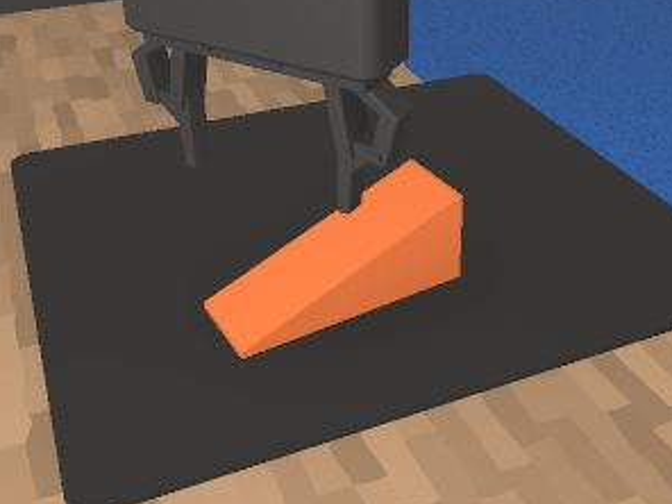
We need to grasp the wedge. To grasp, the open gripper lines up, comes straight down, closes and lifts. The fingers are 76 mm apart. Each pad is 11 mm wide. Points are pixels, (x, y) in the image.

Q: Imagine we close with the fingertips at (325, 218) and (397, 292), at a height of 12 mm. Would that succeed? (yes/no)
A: yes
